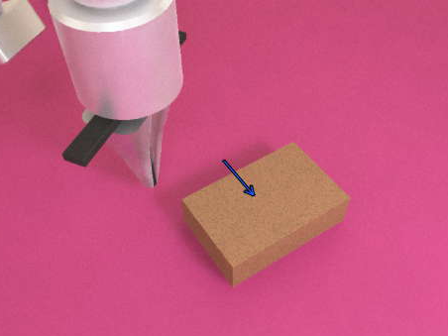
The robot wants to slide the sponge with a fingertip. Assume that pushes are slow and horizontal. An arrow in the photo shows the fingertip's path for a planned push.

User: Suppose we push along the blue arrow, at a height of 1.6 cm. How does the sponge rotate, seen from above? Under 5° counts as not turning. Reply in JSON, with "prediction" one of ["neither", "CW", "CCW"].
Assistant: {"prediction": "neither"}
